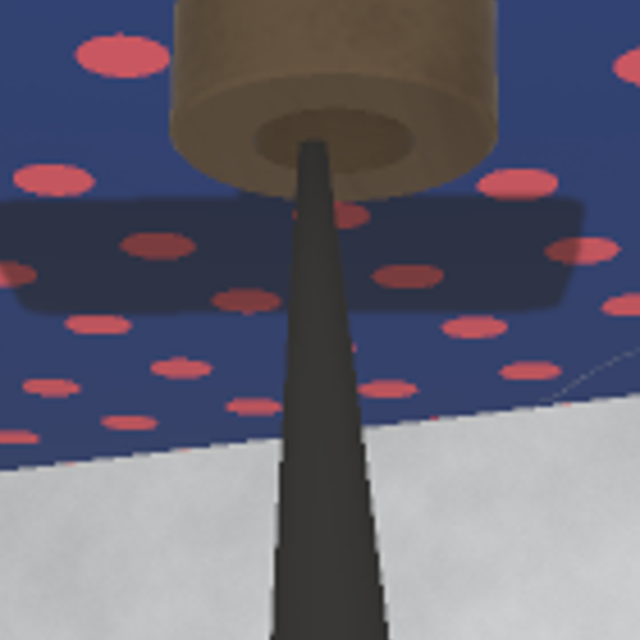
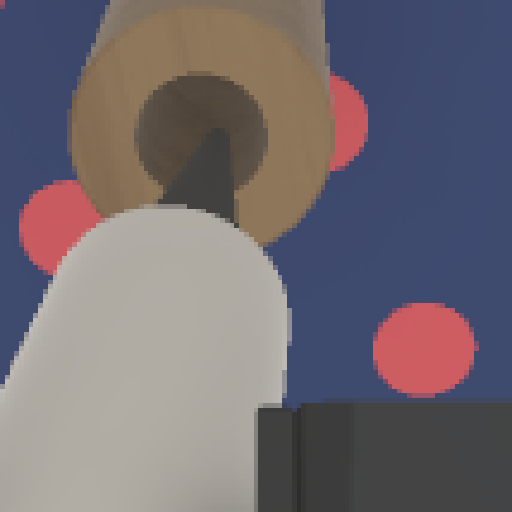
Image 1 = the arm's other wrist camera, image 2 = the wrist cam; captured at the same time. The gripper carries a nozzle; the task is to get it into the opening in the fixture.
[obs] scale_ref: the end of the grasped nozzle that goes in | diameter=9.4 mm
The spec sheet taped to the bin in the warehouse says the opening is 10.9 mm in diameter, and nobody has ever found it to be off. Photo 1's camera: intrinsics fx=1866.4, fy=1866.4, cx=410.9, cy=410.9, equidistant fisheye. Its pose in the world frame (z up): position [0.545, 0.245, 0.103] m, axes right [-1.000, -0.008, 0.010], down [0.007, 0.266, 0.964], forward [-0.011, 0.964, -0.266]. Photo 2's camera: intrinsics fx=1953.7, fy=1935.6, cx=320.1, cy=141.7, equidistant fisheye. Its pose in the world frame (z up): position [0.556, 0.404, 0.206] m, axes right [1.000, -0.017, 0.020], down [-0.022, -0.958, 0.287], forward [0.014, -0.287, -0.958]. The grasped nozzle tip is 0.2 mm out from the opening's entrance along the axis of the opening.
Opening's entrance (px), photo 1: (334, 142)
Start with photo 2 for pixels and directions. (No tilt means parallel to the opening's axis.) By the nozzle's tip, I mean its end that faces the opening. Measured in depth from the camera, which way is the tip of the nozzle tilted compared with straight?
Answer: Away from the camera
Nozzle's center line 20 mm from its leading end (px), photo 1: (322, 438)
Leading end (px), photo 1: (312, 144)
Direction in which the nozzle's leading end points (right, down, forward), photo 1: [-0.04, -0.97, 0.22]
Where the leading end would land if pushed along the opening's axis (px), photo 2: (218, 138)
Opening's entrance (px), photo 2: (201, 137)
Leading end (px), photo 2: (218, 138)
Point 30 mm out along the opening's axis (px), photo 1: (333, 588)
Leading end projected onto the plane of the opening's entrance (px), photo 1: (312, 141)
